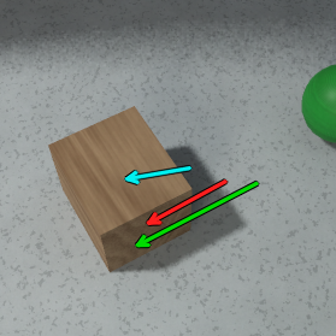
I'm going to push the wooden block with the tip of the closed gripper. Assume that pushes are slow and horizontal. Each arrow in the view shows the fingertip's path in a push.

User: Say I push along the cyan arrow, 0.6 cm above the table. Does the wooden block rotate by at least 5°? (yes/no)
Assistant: yes
